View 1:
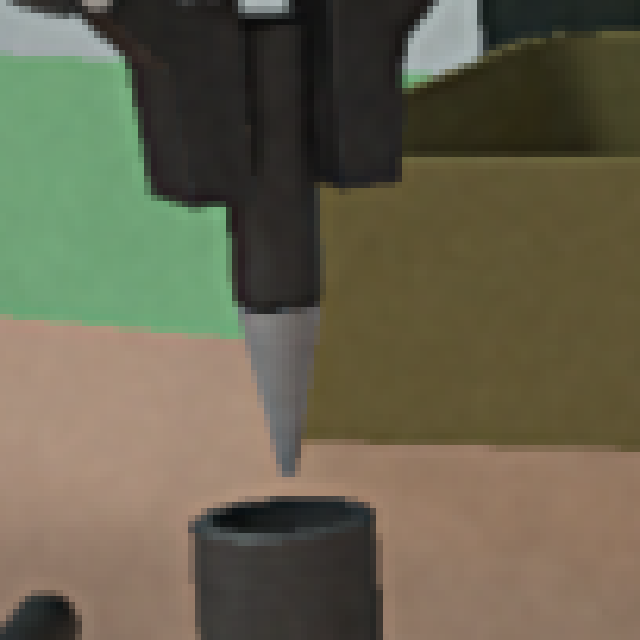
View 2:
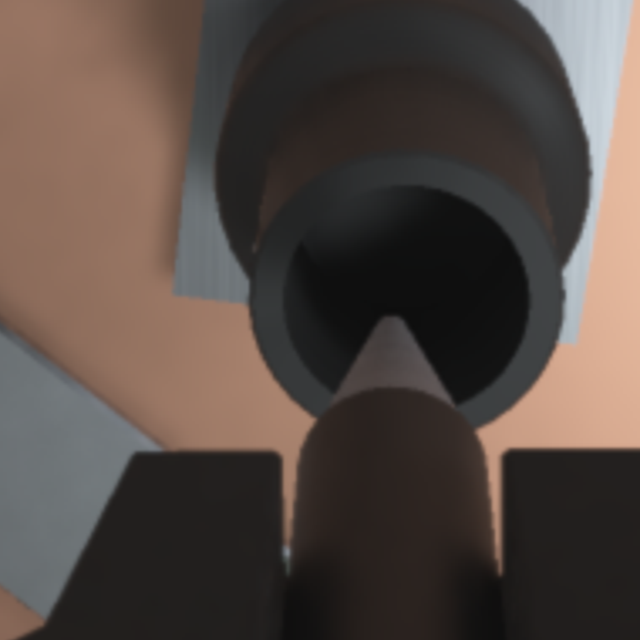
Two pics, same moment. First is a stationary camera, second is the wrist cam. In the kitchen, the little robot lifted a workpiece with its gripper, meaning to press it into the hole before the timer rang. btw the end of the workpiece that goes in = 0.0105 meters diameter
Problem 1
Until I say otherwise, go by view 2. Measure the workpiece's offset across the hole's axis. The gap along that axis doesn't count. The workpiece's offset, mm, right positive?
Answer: -1.2 mm
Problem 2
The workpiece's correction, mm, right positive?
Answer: 1.2 mm
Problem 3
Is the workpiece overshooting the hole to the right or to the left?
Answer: left
